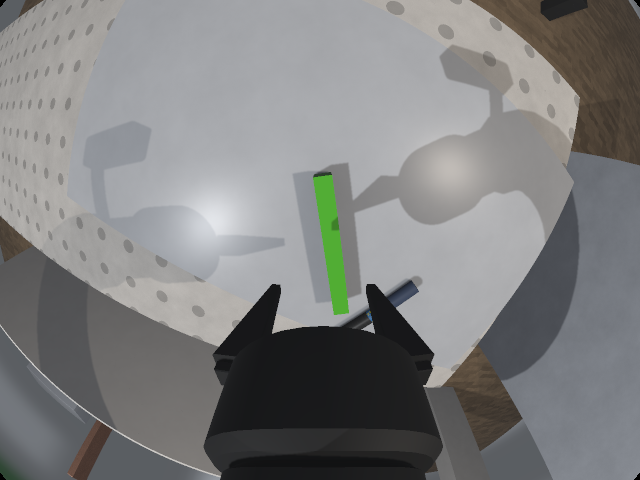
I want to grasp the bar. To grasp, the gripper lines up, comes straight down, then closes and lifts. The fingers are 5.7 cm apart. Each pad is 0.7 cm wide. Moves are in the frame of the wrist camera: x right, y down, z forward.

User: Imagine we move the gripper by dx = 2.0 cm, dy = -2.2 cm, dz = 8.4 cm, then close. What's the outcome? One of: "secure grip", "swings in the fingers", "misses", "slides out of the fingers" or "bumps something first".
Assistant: secure grip
